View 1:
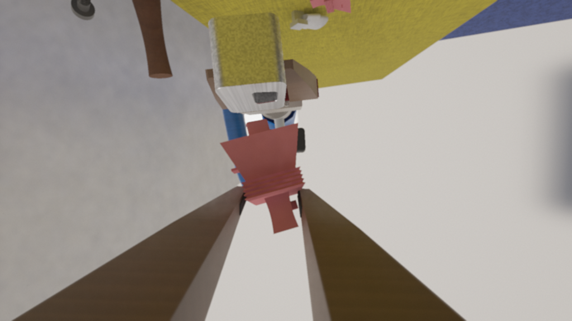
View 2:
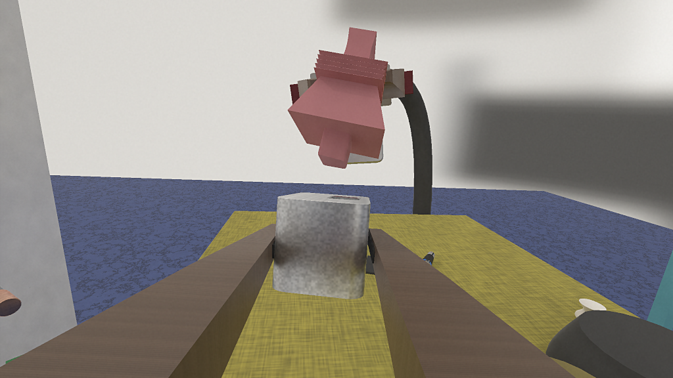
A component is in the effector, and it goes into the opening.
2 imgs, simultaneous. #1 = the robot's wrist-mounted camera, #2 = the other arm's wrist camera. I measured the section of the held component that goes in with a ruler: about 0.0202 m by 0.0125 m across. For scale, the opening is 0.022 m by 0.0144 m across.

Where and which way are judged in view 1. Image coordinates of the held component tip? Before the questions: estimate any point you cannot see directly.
(257, 126)
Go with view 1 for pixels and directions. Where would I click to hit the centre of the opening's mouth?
(265, 97)
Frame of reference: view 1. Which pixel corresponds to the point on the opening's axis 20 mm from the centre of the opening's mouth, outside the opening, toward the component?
(269, 130)
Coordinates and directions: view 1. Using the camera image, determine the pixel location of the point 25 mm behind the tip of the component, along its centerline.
(268, 164)
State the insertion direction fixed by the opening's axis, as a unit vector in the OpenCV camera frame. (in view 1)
[-0.11, -0.99, 0.04]
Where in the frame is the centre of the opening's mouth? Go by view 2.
(344, 197)
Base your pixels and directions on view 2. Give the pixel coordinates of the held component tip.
(332, 162)
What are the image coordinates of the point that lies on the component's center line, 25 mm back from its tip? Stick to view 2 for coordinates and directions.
(345, 114)
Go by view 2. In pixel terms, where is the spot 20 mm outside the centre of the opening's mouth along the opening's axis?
(347, 156)
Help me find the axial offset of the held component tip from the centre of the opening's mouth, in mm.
16.5
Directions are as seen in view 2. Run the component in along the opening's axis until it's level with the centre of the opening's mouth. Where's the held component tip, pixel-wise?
(330, 197)
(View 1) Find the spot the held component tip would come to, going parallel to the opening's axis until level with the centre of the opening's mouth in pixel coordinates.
(254, 99)
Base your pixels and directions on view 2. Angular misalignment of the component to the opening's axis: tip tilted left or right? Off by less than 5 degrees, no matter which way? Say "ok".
Left
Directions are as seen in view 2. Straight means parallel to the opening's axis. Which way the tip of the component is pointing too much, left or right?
It points too much to the left.
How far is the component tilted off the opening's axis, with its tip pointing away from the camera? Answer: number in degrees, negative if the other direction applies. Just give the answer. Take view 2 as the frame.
-10
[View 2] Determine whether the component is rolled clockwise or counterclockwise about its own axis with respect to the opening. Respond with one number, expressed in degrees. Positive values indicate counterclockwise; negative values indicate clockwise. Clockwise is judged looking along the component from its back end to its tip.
-1
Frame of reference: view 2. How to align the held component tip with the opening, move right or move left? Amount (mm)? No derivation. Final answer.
6.9 mm right
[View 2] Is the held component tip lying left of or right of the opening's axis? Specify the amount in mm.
6.9 mm left
